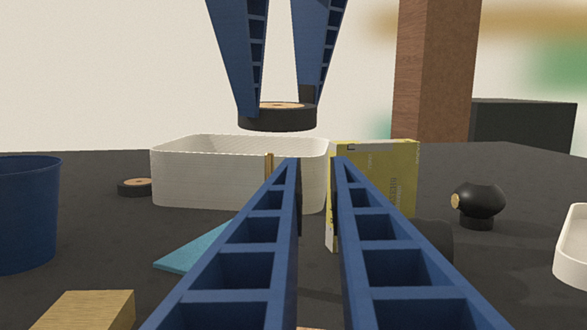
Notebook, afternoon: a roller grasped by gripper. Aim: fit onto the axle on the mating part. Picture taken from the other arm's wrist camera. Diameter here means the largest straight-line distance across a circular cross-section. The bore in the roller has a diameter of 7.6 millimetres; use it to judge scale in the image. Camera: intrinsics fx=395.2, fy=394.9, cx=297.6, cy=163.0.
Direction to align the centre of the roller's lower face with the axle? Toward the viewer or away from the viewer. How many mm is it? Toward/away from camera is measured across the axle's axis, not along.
Can't tell exactly from this view: somewhere between 7.0 mm toward and 8.0 mm away. A closer look or another angle would help.
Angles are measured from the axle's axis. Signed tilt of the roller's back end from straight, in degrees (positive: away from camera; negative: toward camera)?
-2°
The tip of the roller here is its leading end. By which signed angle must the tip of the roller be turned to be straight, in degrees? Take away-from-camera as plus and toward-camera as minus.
-2°
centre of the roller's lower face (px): [277, 126]
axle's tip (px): [269, 152]
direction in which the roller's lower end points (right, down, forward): [-0.02, 0.97, 0.24]
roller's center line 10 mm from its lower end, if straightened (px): [277, 110]
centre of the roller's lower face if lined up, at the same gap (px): [269, 126]
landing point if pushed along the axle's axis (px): [277, 151]
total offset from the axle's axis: 6.5 mm
